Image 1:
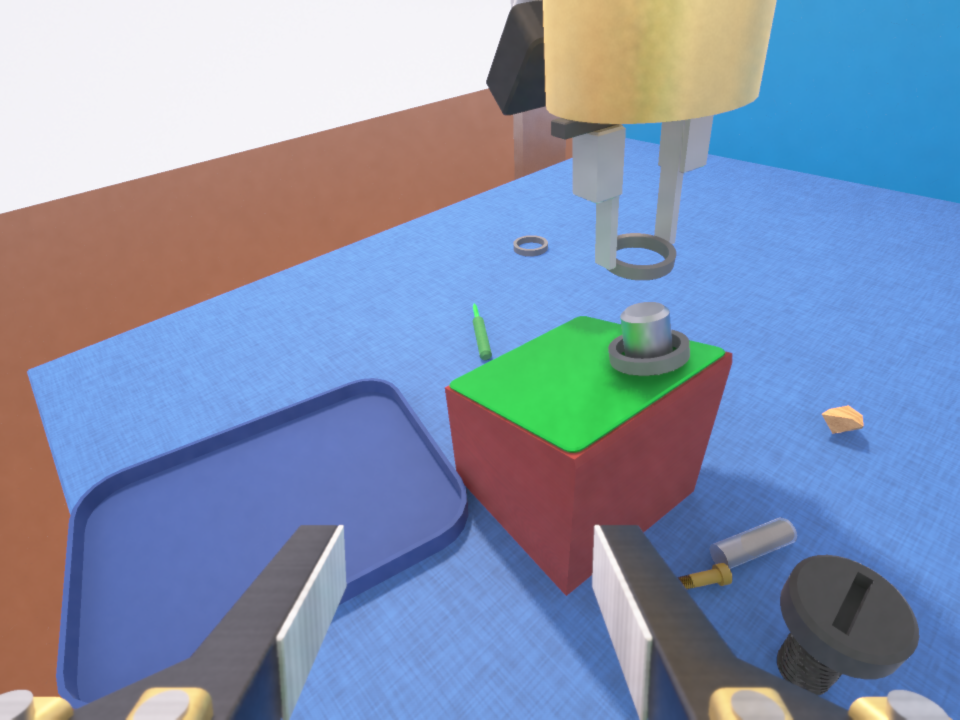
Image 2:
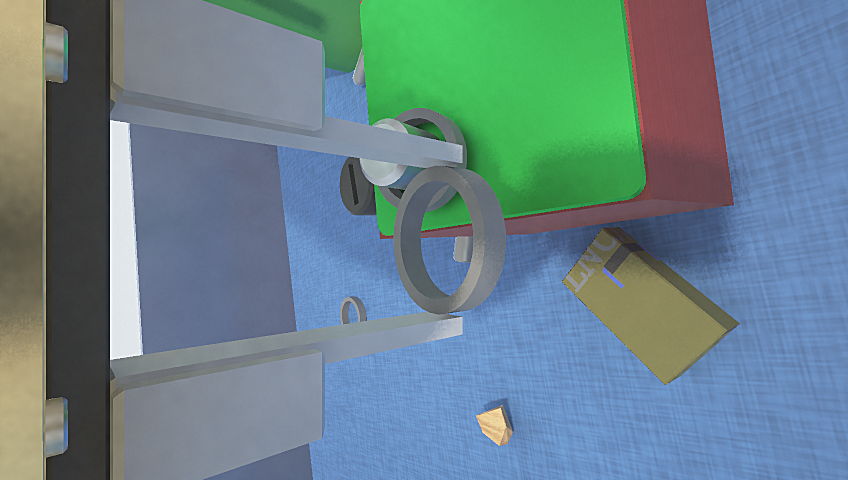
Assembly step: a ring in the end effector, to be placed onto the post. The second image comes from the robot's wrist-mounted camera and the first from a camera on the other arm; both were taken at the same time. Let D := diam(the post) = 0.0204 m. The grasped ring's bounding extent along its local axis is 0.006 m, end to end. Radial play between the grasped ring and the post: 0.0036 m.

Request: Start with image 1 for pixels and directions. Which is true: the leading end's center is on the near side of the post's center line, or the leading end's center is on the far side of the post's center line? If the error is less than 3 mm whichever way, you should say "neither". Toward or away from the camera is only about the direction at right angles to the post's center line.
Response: Far side

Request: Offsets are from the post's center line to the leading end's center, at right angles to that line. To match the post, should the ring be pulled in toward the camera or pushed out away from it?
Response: Pulled in

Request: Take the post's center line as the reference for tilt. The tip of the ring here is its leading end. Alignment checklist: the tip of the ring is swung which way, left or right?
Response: left

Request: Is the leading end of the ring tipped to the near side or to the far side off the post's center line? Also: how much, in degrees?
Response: Far side, 14°

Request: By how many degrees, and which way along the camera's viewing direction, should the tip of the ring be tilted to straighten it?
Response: 14° toward the camera
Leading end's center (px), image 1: [637, 261]
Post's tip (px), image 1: [644, 309]
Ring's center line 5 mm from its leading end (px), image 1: [638, 252]
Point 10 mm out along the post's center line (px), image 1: [641, 287]
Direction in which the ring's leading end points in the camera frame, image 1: [0.06, 0.75, 0.66]
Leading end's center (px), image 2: [454, 239]
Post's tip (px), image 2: [379, 151]
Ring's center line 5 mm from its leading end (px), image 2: [437, 240]
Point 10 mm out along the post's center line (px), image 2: [356, 145]
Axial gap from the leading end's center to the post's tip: 8.7 mm
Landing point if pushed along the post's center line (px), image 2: [471, 239]
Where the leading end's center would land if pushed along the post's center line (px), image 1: [639, 278]
